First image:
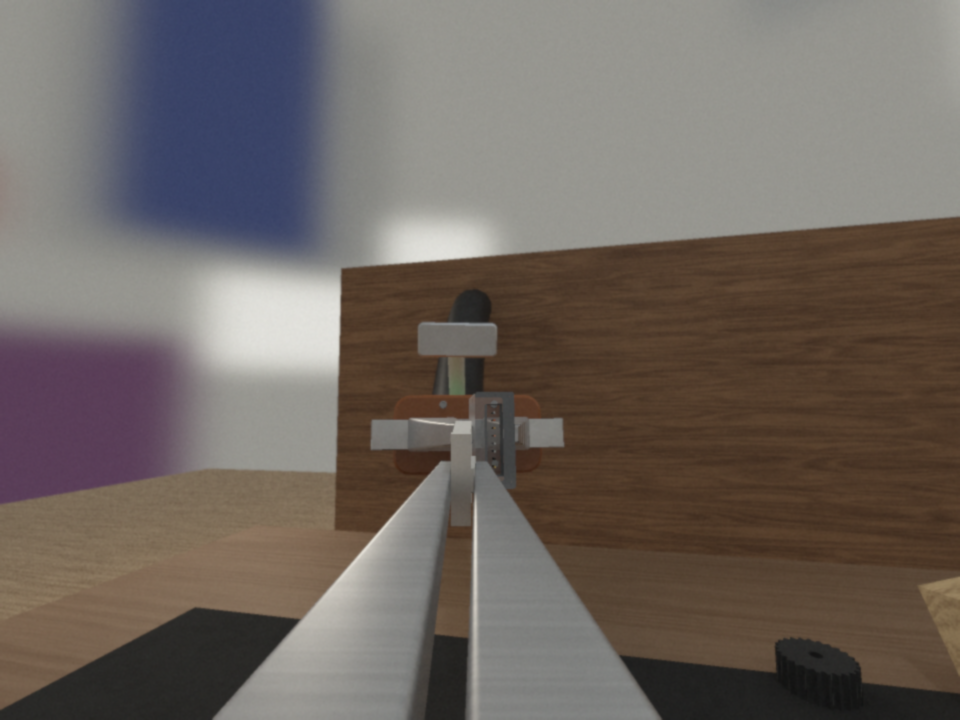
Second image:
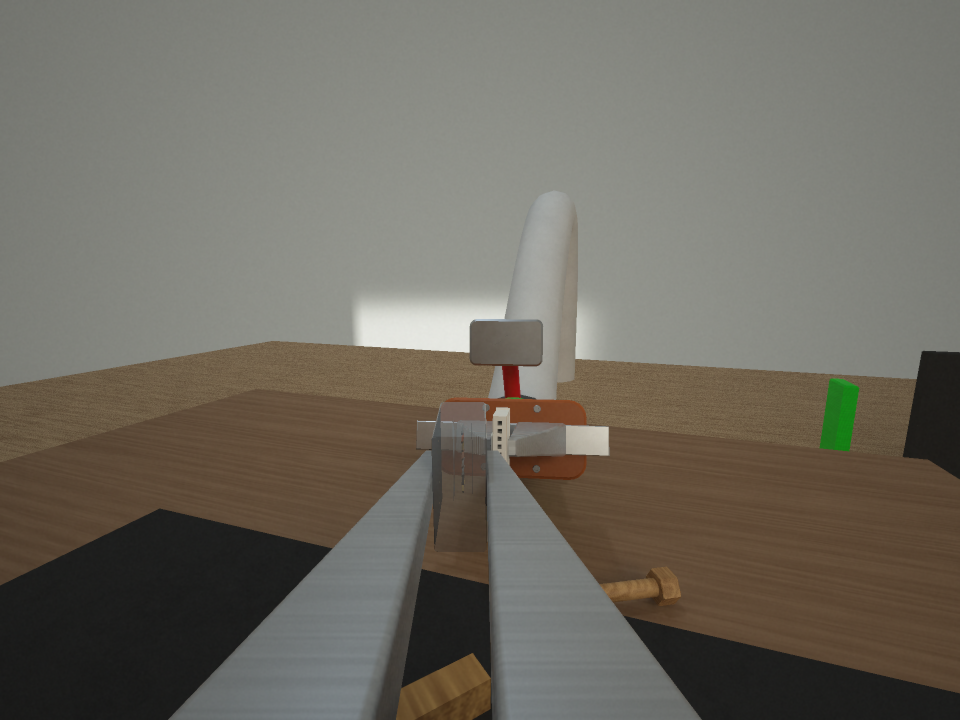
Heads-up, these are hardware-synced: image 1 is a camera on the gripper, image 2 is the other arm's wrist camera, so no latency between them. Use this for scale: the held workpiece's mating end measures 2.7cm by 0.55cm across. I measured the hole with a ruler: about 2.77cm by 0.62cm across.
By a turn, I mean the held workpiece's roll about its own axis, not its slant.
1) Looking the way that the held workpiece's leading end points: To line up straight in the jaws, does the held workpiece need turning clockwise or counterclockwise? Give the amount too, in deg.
0°
